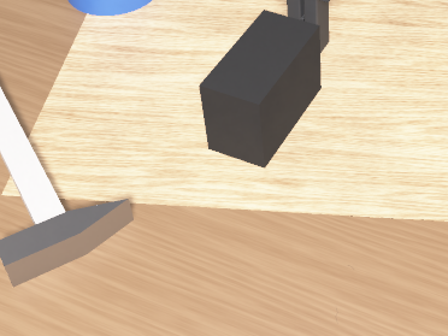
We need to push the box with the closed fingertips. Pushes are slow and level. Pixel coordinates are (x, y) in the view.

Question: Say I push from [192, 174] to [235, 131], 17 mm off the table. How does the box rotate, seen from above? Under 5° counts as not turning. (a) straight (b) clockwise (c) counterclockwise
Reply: a
